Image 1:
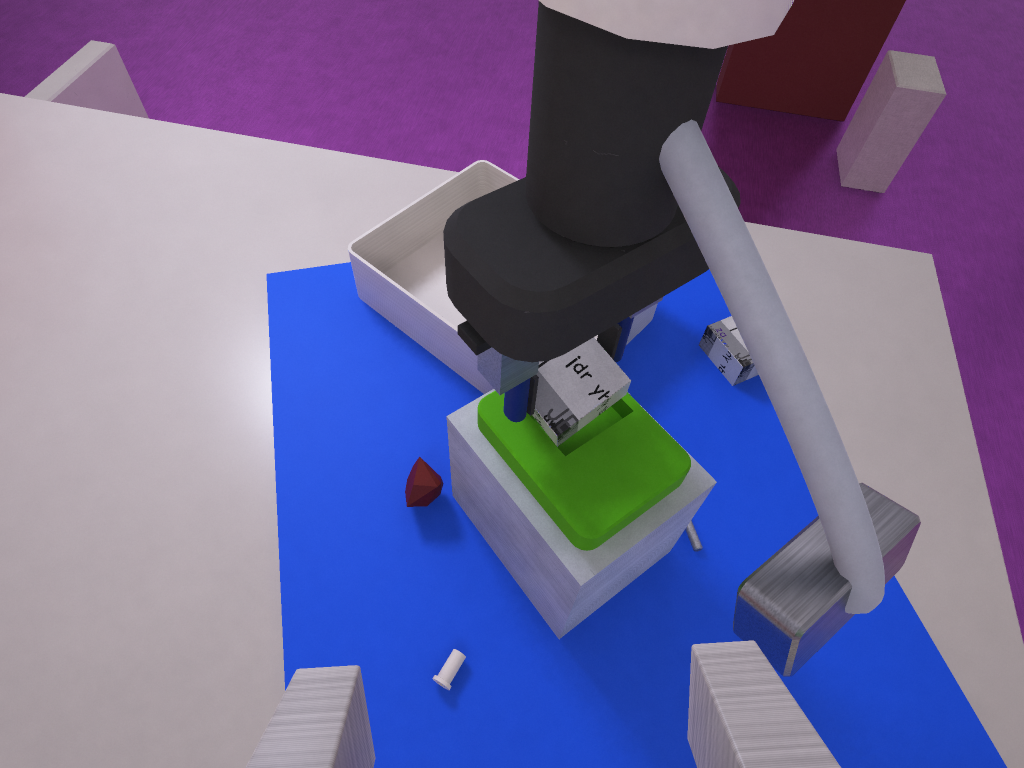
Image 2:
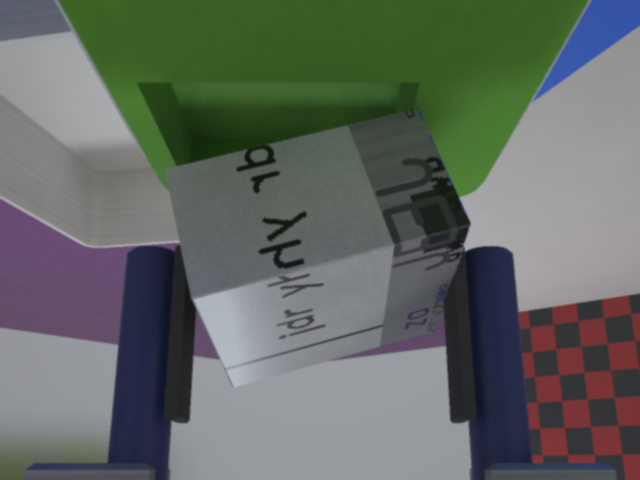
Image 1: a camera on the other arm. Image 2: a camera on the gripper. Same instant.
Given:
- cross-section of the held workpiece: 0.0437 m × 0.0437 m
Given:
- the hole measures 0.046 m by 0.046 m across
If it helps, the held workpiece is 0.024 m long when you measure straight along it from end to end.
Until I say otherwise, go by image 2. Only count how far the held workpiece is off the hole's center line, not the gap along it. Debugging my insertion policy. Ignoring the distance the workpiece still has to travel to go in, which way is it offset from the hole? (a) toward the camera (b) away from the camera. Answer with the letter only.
b

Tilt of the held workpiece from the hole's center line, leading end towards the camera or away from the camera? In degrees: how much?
away, 12°

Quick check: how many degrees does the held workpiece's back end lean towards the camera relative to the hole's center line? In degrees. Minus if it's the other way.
12

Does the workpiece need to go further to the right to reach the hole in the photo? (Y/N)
N

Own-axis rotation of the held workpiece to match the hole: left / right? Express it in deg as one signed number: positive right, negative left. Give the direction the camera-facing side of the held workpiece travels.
0

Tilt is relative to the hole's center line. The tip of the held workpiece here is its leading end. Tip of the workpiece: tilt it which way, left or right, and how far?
15° to the right

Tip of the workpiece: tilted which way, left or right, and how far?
15° to the left
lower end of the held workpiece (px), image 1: [564, 387]
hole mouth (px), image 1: [571, 401]
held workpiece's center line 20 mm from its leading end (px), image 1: [565, 375]
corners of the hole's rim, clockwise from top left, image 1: [509, 392], [577, 353], [633, 411], [565, 456]
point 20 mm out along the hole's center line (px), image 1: [576, 379]
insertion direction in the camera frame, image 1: [-0.04, 0.57, 0.82]
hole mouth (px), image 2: [285, 145]
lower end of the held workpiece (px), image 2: [300, 206]
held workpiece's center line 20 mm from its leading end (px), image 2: [329, 296]
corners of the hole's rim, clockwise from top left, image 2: [136, 82], [420, 82], [391, 191], [188, 191]
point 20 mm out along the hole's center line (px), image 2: [283, 243]
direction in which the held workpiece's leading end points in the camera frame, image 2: [-0.27, -0.84, 0.48]
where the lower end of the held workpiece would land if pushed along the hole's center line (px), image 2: [301, 154]
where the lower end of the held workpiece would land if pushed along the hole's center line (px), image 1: [562, 399]

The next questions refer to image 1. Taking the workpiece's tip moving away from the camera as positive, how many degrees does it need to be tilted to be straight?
-19°
